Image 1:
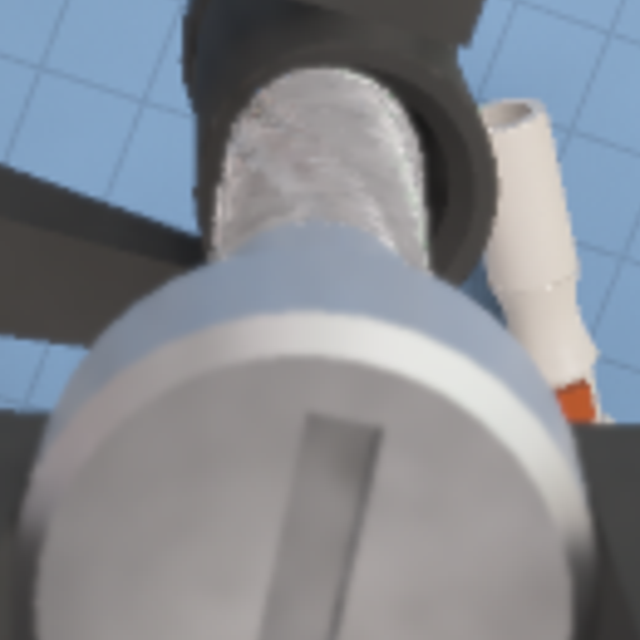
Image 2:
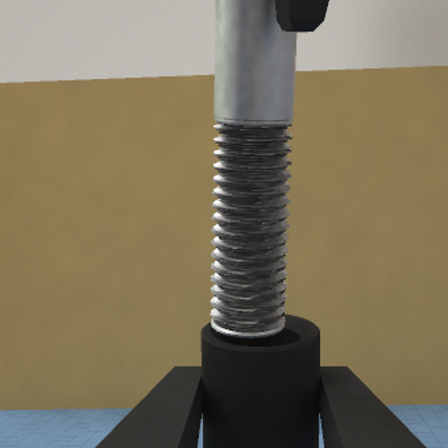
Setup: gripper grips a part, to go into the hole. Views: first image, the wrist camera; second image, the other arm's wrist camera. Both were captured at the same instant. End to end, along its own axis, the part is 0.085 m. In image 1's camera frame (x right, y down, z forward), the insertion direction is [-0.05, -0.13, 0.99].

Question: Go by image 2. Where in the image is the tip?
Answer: x=247, y=325
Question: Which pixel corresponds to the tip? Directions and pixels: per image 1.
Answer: x=323, y=157
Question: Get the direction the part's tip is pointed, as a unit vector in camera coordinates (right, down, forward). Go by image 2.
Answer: [-0.03, 0.97, 0.22]
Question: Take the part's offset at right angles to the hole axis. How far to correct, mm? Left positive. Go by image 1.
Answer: -1.4 mm
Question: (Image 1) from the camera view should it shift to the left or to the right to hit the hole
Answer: to the right
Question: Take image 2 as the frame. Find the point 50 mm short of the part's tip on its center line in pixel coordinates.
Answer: x=254, y=81
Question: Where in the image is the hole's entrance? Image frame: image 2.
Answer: x=260, y=329
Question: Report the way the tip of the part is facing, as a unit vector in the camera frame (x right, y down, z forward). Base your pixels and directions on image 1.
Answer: [0.01, -0.14, 0.99]
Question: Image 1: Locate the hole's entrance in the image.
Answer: x=346, y=192
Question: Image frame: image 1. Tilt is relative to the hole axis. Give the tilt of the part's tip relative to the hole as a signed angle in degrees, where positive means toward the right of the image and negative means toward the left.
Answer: +3.3°
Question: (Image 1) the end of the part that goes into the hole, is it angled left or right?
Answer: right
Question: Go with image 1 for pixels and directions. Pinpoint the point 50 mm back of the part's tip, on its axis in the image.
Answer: x=314, y=371
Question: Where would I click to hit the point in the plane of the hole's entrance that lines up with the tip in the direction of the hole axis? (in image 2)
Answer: x=247, y=334
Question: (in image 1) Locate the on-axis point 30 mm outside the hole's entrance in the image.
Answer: x=368, y=304
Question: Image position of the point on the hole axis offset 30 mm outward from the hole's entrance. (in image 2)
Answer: x=260, y=189
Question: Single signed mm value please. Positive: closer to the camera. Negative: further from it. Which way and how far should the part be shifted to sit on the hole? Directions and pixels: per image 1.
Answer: -3.8
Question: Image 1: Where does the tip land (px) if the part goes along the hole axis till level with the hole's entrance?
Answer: x=322, y=151
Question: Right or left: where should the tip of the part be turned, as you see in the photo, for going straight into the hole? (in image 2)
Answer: right
